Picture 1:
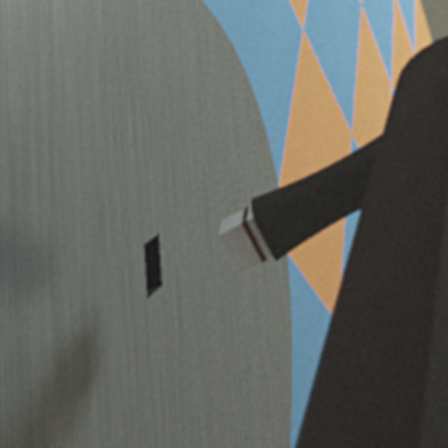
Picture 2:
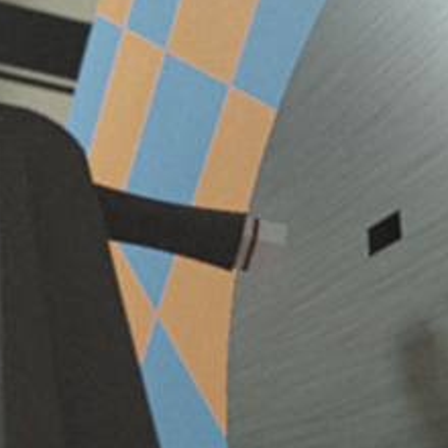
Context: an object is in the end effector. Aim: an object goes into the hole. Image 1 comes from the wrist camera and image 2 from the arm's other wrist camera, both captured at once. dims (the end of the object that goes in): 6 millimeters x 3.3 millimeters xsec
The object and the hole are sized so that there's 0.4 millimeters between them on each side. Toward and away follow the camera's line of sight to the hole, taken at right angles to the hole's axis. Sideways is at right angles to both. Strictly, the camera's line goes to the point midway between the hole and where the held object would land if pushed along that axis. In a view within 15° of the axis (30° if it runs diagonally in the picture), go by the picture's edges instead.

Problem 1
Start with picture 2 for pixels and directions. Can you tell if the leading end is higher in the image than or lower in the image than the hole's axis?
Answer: Lower
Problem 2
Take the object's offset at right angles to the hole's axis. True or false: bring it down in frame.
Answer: False
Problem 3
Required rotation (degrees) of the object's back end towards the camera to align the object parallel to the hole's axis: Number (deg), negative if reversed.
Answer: 19.6
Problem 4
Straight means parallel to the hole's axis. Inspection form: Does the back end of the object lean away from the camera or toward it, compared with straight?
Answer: The back end leans 19.6° away from the camera.
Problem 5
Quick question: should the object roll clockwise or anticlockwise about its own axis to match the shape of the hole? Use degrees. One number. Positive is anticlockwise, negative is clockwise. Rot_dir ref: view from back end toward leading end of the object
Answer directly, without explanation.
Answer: -17.9
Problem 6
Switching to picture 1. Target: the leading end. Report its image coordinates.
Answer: [229, 247]
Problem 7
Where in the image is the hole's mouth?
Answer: [153, 265]
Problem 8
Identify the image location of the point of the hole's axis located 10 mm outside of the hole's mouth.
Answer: [224, 255]
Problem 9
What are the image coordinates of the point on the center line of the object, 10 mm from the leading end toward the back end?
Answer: [302, 209]
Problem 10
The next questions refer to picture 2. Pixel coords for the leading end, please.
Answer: [279, 251]
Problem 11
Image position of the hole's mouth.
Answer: [384, 233]
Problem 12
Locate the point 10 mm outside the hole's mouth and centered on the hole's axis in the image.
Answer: [309, 217]
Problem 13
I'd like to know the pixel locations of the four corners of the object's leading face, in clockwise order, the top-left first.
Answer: [286, 225], [284, 244], [273, 277], [275, 258]
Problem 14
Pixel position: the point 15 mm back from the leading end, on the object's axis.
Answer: [156, 224]
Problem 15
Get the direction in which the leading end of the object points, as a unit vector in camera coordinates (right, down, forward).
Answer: [0.96, 0.21, -0.20]
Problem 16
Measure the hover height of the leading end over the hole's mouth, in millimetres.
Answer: 12.7
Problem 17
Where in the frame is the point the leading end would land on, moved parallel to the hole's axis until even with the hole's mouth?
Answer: [375, 271]
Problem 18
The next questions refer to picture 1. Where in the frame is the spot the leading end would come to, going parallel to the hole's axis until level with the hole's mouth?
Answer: [135, 260]
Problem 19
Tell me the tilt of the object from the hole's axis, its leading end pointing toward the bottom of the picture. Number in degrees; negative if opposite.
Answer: 19.2
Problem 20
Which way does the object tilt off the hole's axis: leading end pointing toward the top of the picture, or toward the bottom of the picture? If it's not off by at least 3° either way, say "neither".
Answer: Down
